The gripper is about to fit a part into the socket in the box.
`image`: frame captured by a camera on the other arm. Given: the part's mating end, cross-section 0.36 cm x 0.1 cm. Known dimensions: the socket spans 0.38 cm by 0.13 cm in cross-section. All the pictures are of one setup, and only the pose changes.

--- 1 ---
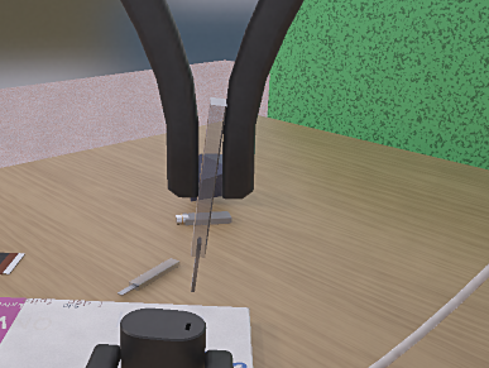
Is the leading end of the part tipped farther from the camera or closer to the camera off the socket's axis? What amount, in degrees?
farther, 4.0 degrees

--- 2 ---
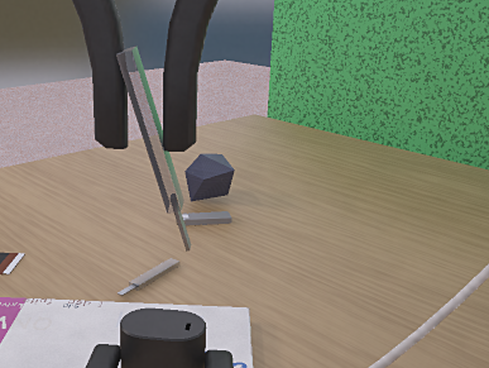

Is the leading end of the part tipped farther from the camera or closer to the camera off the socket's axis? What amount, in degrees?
farther, 1.7 degrees

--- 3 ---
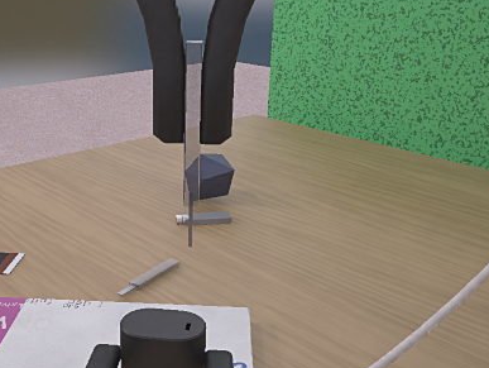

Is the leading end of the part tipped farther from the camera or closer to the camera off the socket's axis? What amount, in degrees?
0.0 degrees

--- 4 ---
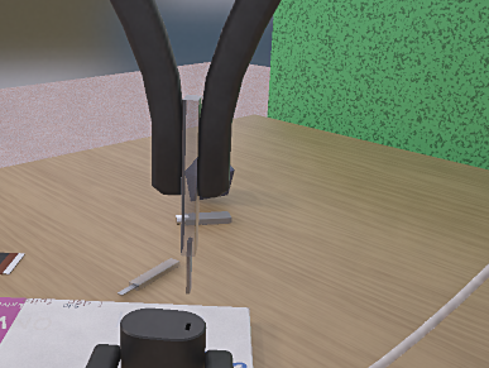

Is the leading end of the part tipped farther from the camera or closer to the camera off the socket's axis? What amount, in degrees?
0.0 degrees
